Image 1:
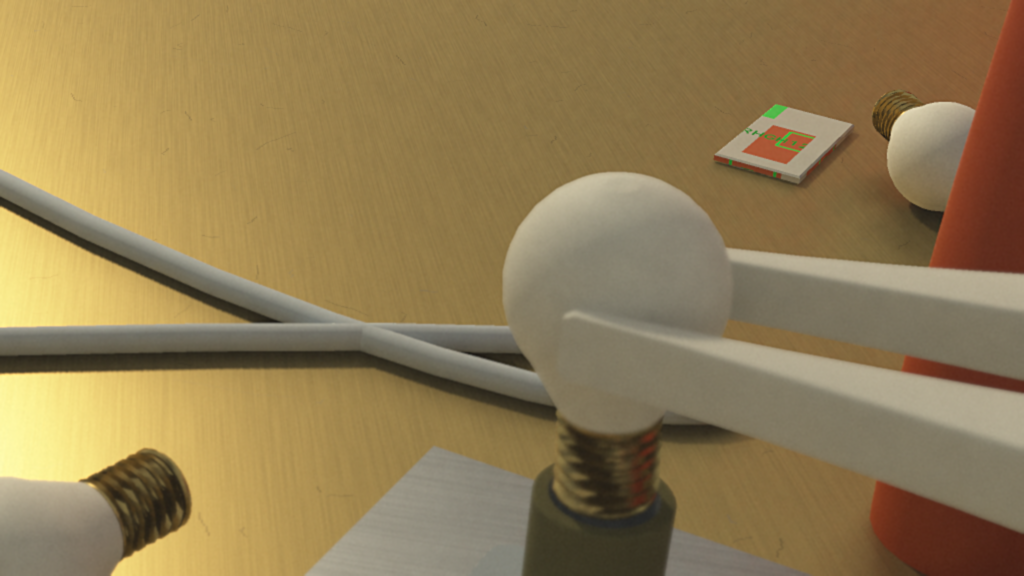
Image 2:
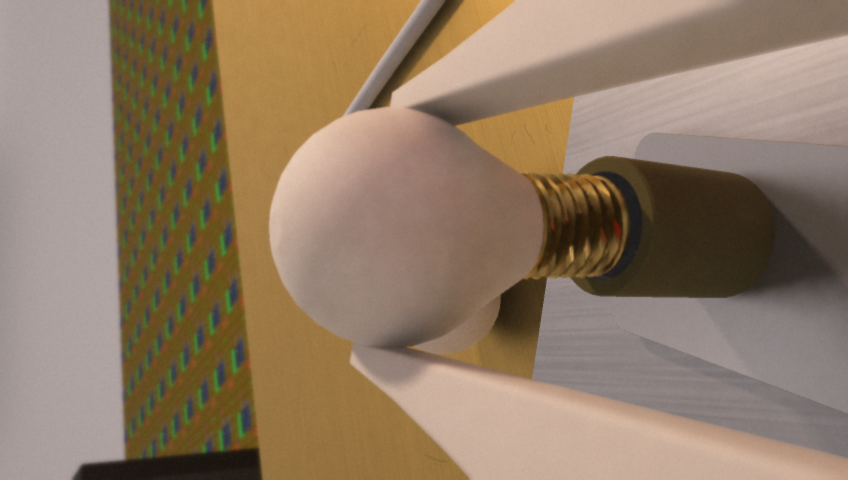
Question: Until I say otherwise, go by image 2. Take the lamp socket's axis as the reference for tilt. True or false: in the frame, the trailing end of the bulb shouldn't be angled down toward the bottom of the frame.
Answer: True
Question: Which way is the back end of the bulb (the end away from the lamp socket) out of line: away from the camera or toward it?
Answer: Away from the camera
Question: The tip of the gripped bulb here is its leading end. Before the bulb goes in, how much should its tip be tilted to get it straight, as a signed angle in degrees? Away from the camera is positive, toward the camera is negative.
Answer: +3°
